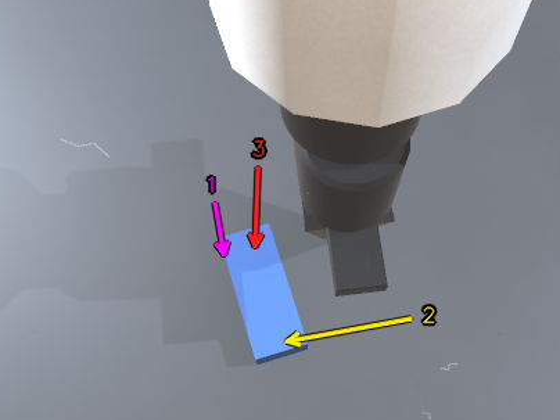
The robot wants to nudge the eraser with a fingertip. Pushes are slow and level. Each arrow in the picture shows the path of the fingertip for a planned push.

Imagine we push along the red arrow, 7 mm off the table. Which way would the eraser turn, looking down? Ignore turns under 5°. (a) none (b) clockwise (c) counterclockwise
a
